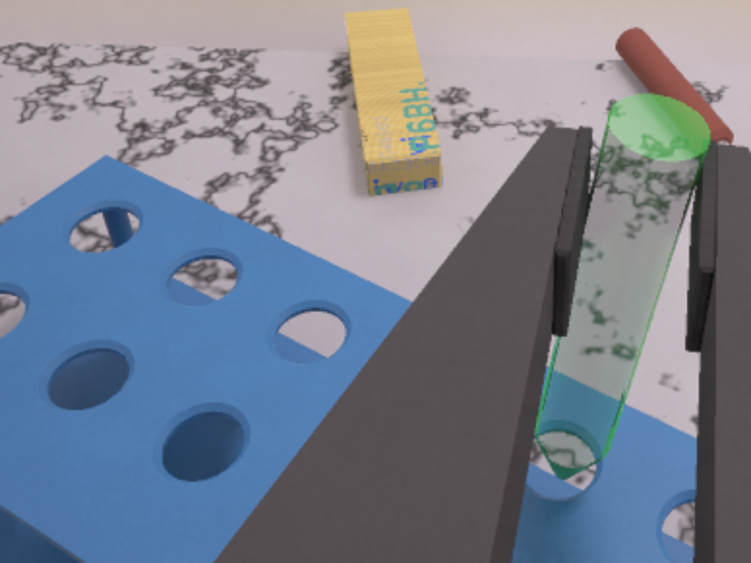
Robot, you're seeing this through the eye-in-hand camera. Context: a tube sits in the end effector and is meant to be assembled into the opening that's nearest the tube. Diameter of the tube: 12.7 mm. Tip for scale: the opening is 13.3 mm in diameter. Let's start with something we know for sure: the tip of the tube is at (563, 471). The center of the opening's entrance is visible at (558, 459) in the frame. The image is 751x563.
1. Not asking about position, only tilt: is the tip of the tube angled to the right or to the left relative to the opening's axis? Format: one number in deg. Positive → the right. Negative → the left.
-6
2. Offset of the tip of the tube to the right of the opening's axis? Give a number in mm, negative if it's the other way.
1.0
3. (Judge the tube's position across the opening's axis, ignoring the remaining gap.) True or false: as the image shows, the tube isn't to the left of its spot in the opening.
True
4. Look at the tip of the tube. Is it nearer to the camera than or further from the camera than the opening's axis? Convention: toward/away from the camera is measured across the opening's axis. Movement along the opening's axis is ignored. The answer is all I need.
Nearer
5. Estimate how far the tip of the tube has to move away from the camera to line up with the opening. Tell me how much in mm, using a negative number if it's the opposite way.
3.2
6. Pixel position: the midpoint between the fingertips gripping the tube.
(643, 173)
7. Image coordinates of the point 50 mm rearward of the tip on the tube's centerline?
(618, 271)
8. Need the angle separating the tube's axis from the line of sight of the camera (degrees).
32°
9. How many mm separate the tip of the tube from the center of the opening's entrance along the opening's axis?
1.6 mm
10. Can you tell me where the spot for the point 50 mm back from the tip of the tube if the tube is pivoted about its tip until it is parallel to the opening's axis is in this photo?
(583, 269)
